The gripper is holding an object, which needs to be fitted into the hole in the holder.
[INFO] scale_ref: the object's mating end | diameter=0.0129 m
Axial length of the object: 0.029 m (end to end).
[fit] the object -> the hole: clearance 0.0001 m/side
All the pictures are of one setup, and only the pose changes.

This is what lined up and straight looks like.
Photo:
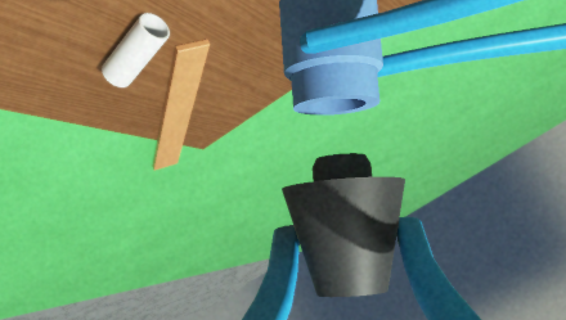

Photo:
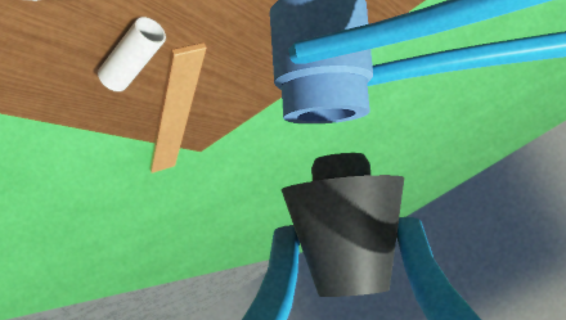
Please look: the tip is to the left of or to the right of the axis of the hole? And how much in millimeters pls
right, 2 mm
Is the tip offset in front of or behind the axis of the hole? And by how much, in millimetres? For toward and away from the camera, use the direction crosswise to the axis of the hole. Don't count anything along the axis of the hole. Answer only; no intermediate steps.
0 mm
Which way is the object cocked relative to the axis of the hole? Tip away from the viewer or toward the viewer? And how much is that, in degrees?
away, 1°
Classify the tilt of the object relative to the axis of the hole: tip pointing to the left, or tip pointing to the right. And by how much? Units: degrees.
left, 1°
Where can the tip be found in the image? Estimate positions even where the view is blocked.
(339, 157)
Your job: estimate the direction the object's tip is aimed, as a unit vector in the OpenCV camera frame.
[-0.09, -0.98, 0.20]
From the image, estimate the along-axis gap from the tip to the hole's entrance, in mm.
10 mm

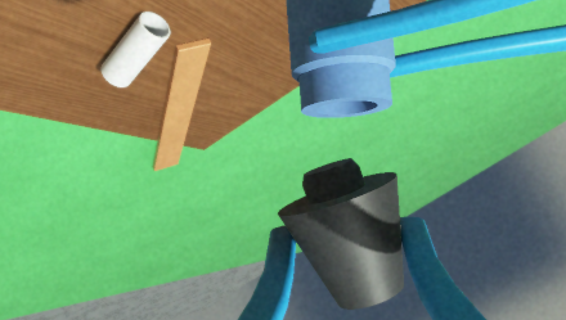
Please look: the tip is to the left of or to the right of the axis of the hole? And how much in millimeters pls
left, 5 mm
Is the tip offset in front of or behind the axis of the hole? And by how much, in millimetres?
behind, 3 mm
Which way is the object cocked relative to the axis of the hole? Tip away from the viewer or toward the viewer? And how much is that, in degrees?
toward, 13°
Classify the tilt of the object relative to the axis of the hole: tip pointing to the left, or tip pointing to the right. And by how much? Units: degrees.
left, 14°
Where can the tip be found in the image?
(327, 166)
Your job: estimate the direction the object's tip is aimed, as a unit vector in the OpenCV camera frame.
[-0.32, -0.95, -0.03]
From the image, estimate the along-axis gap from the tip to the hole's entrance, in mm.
12 mm

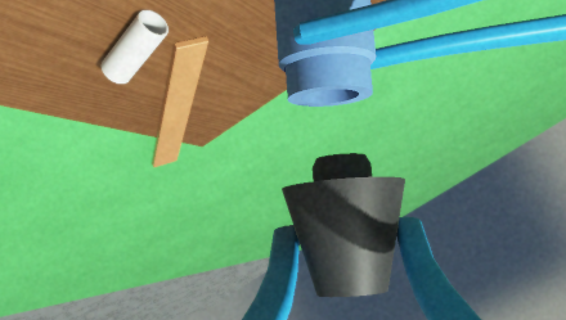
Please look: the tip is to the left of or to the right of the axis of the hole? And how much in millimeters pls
right, 1 mm
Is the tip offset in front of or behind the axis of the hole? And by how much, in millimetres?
in front, 2 mm
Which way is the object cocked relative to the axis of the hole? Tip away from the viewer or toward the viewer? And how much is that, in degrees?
0°
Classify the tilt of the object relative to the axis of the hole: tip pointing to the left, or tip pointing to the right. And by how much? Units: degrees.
0°
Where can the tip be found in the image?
(340, 157)
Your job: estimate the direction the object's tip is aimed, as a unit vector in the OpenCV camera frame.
[-0.07, -0.98, 0.19]
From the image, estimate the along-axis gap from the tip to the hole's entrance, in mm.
14 mm

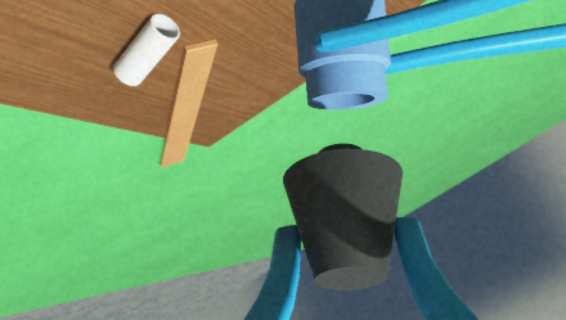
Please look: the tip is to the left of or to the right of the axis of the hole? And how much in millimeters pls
left, 3 mm
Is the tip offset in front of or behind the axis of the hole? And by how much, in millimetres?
in front, 5 mm
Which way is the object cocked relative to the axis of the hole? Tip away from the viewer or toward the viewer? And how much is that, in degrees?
away, 21°
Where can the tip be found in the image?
(340, 155)
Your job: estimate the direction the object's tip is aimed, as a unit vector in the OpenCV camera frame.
[-0.03, -0.85, 0.53]
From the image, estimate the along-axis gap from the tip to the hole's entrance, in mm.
14 mm

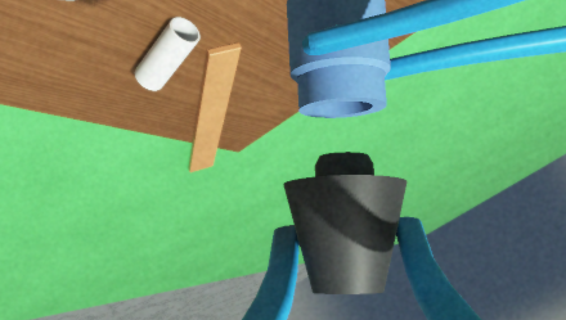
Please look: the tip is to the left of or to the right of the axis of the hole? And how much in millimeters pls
0 mm
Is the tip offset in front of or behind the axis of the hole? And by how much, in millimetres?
behind, 2 mm
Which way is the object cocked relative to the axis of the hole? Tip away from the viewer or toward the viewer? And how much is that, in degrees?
away, 1°
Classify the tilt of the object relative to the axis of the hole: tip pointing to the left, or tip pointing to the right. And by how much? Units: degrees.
right, 2°
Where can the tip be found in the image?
(343, 156)
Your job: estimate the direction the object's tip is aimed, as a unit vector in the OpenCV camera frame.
[-0.01, -0.98, 0.22]
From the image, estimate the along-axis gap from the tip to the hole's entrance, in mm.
10 mm

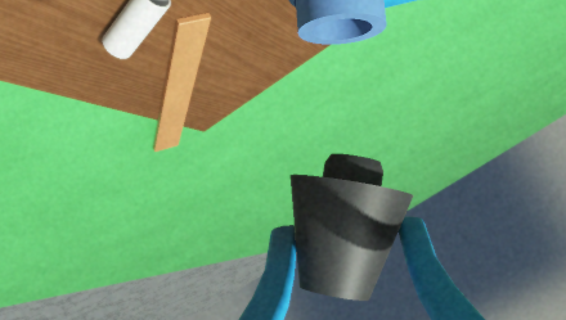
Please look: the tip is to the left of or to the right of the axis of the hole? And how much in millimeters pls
0 mm
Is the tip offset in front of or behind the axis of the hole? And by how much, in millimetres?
behind, 6 mm
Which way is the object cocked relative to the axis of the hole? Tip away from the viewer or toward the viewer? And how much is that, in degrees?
toward, 1°
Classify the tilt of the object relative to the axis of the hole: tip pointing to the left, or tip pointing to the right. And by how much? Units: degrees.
right, 14°
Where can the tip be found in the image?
(355, 158)
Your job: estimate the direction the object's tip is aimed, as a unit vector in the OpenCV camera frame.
[0.17, -0.98, 0.14]
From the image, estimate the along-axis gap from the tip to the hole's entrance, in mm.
28 mm
